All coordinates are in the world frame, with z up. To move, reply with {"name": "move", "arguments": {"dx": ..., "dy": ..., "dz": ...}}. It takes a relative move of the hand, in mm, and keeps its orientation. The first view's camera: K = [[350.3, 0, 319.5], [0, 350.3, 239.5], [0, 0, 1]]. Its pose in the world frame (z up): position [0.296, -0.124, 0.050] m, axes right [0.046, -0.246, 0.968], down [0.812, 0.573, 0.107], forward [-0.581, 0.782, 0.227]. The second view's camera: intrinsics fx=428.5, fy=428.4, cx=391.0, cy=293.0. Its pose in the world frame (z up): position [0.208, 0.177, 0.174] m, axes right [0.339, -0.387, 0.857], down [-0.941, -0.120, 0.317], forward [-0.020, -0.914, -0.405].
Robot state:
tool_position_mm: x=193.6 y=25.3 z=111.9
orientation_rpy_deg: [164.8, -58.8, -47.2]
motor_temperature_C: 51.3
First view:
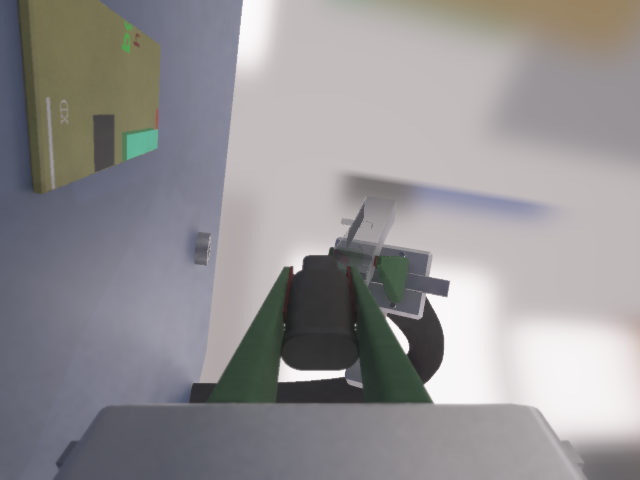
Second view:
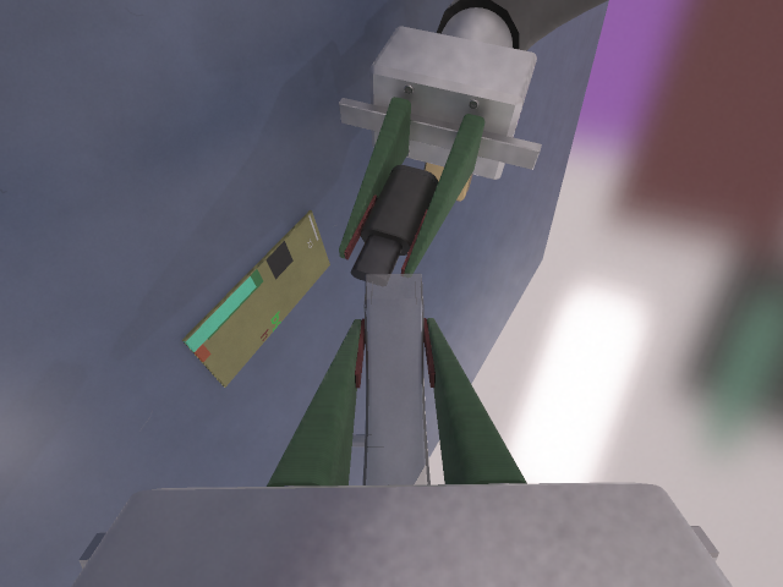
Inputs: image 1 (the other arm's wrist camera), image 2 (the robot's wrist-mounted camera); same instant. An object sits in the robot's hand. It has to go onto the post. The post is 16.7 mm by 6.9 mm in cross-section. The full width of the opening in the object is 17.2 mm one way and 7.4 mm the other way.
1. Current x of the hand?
193.6 mm

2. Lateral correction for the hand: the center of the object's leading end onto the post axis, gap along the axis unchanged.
{"name": "move", "arguments": {"dx": -7.2, "dy": -7.5, "dz": -15.0}}
